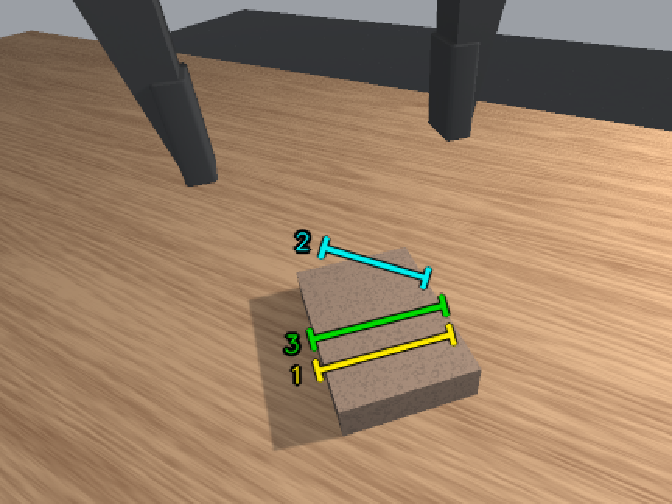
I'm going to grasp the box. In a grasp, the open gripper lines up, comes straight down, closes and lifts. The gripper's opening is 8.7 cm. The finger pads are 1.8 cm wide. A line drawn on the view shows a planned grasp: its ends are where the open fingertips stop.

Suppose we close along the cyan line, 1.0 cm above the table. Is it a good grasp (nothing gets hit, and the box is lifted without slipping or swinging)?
No
